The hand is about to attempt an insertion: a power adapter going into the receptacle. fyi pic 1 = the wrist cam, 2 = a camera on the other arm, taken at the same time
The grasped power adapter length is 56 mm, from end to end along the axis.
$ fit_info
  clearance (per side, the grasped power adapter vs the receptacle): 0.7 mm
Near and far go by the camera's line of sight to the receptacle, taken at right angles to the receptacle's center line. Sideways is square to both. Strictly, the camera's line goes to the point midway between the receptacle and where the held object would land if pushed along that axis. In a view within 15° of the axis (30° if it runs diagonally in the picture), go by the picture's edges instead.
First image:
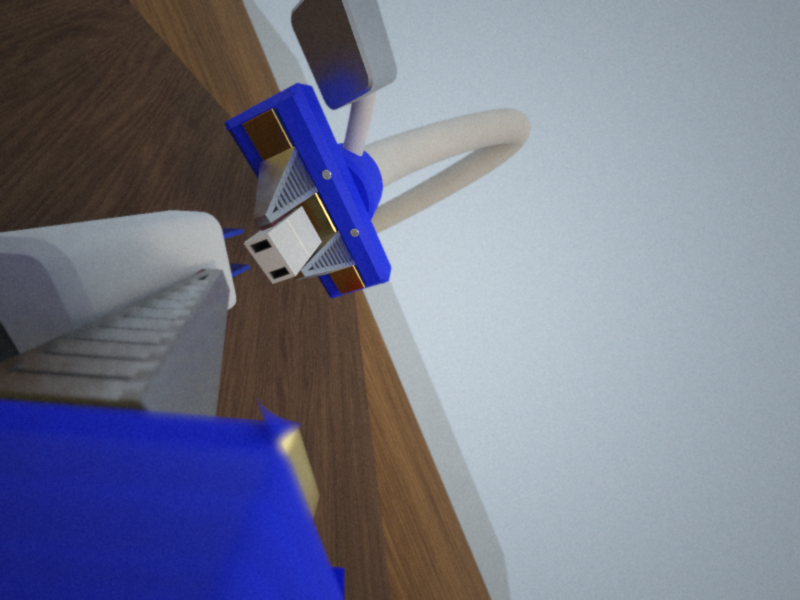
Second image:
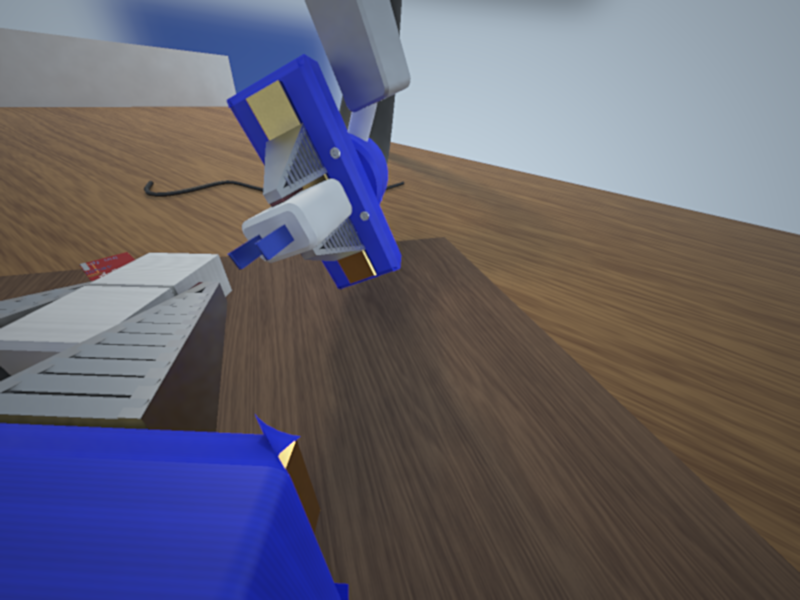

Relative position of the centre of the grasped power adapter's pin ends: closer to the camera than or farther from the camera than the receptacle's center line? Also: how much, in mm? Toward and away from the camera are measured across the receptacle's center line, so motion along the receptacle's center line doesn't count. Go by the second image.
8.9 mm closer
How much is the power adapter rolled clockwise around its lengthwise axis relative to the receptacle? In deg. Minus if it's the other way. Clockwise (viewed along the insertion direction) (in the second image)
22
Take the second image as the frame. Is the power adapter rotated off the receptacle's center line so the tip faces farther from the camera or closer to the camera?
farther
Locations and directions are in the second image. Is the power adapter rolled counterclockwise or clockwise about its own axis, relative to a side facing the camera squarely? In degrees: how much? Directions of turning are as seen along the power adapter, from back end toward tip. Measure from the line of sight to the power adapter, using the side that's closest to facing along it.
10 degrees counterclockwise
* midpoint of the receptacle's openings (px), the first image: x=270, y=260
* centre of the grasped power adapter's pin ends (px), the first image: x=238, y=248
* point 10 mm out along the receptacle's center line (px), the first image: x=258, y=271
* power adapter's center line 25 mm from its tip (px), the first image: x=182, y=269
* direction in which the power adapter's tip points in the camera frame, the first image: [0.08, -0.40, 0.91]
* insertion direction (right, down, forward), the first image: [0.07, -0.56, 0.83]
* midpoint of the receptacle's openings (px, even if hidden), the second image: x=192, y=272
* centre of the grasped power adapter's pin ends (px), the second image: x=247, y=257
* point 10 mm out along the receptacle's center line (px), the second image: x=212, y=258
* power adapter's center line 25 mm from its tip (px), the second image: x=288, y=228
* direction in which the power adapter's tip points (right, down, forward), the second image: [-0.21, 0.57, -0.79]
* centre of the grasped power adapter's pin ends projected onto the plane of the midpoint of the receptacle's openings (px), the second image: x=228, y=273
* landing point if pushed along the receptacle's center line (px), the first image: x=253, y=236
